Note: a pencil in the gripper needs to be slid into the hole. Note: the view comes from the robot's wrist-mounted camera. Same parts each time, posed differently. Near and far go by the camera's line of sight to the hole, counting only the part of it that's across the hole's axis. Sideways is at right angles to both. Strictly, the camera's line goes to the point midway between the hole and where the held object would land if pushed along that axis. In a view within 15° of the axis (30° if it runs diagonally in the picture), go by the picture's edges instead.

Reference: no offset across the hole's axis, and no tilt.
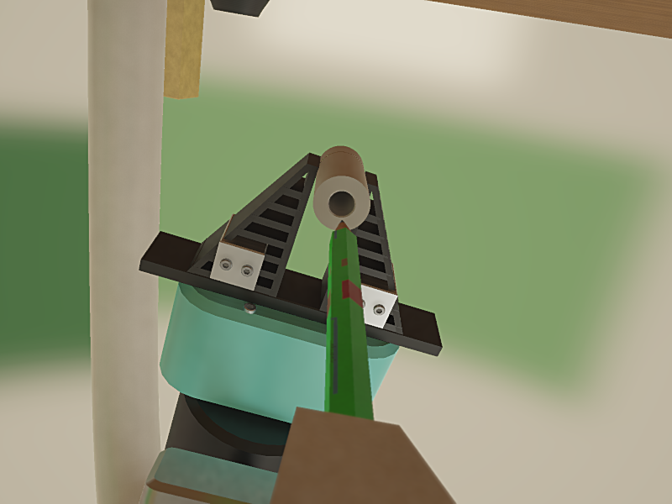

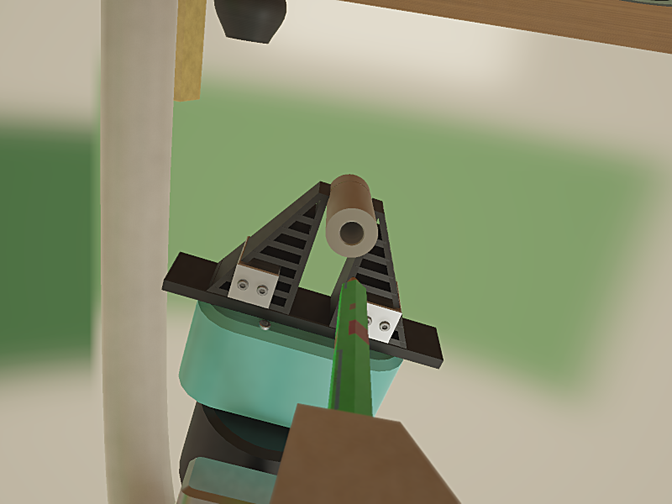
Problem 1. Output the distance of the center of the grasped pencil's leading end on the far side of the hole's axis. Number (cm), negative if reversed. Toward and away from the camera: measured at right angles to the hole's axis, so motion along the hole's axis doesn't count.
0.3

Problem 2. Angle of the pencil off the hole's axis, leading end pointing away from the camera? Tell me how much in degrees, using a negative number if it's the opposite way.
10
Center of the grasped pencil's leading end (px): (353, 277)
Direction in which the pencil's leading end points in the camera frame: [0.04, -0.22, 0.98]
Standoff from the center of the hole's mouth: 2.9 cm

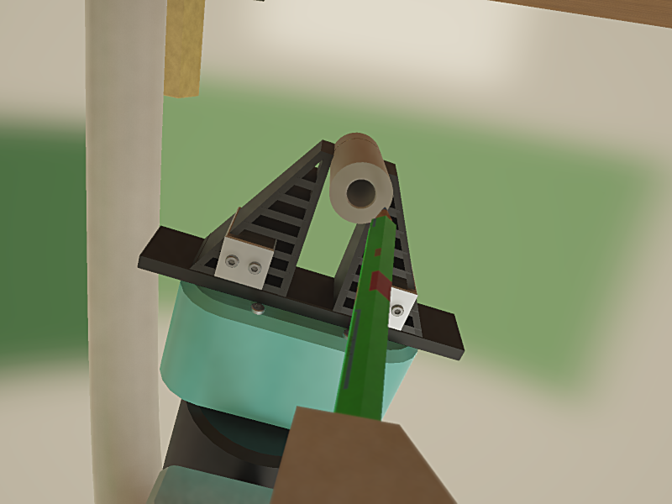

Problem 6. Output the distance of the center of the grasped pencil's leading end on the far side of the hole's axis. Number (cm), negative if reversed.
0.5

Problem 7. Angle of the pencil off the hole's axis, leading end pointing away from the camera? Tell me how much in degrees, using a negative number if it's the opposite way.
-1
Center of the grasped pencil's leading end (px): (384, 208)
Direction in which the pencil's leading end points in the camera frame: [0.13, -0.41, 0.90]
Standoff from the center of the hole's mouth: 0.3 cm

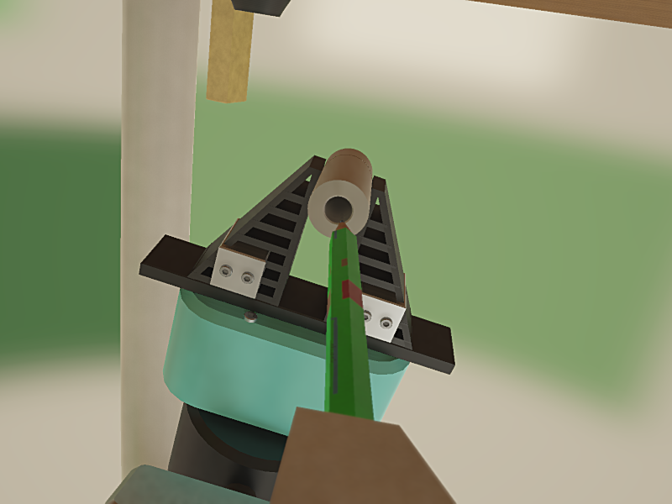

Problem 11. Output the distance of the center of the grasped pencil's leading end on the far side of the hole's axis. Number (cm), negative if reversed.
0.1
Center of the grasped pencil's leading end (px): (342, 221)
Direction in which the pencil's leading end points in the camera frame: [0.00, -0.38, 0.93]
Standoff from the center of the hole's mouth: 0.5 cm

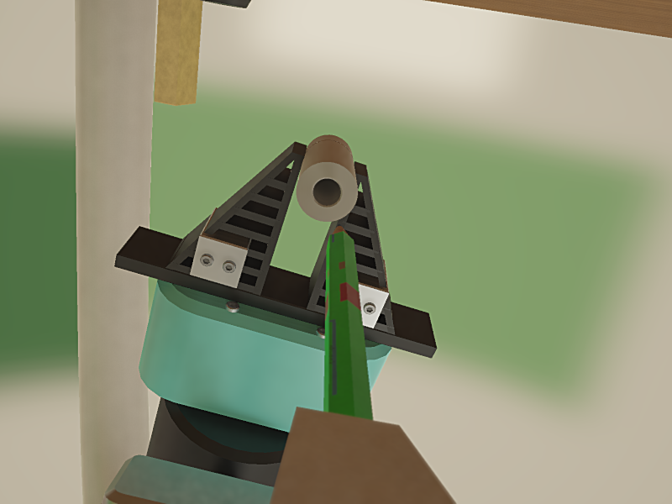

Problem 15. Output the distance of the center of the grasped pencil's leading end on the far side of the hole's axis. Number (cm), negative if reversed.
0.8

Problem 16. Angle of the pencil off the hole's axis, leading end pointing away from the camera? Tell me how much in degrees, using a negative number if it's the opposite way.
0
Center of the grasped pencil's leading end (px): (339, 225)
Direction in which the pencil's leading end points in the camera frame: [-0.01, -0.37, 0.93]
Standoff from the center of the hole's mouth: 0.6 cm

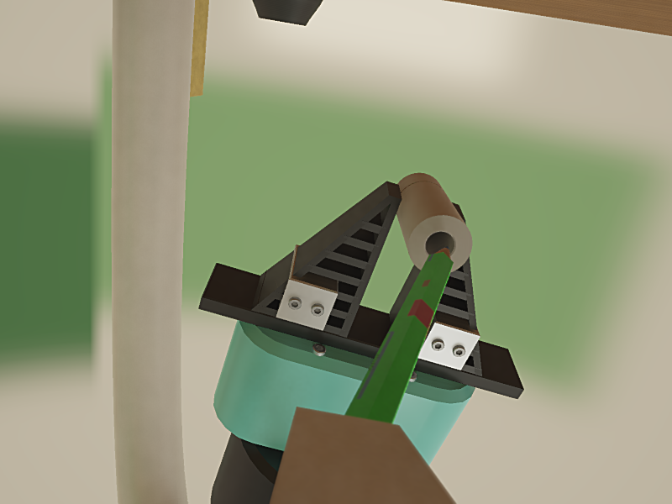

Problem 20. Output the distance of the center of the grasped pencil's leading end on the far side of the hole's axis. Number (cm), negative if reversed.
0.1

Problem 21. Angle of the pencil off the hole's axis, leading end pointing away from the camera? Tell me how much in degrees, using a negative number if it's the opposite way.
12
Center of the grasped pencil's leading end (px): (447, 247)
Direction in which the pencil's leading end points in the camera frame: [0.31, -0.30, 0.90]
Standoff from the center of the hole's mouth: 0.0 cm

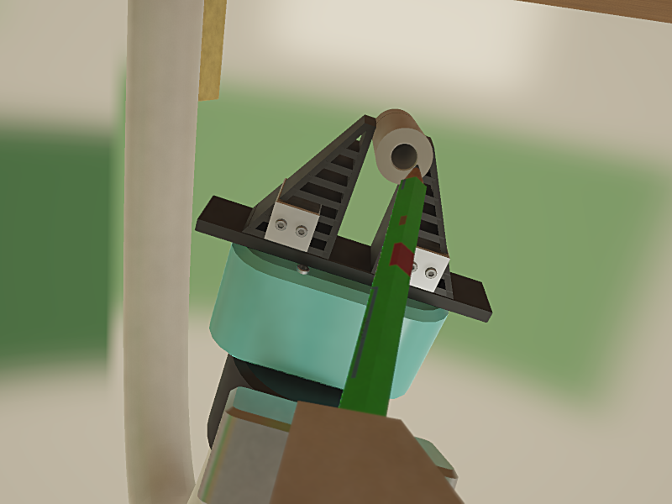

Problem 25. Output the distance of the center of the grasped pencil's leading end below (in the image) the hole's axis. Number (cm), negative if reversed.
-0.3

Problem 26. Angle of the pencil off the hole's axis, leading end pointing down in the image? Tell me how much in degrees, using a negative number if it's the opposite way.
-10
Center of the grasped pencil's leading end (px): (417, 165)
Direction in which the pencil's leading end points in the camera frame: [0.21, -0.52, 0.83]

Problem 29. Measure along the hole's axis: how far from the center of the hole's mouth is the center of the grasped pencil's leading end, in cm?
Hard to tell when looking along the axis: probably 1.7 to 3.5 cm. A side view would settle it.

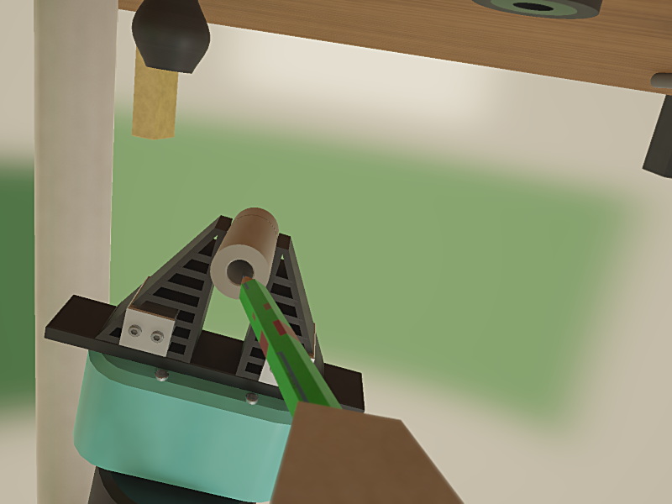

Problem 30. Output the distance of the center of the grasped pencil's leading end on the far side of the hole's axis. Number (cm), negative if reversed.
-0.3

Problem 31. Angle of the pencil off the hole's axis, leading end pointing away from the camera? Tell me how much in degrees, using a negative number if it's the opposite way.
10
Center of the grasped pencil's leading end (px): (244, 276)
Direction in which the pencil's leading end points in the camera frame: [-0.30, -0.22, 0.93]
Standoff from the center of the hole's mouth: 1.0 cm
